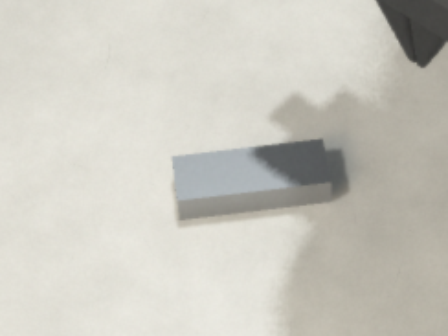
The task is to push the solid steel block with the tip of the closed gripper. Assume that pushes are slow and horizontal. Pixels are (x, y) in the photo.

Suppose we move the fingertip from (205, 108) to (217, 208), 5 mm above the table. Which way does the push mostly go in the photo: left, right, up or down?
down

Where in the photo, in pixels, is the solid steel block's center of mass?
(251, 179)

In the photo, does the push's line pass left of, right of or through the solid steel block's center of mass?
Left of it

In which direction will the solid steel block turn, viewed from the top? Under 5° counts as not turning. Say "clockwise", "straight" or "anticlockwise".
anticlockwise
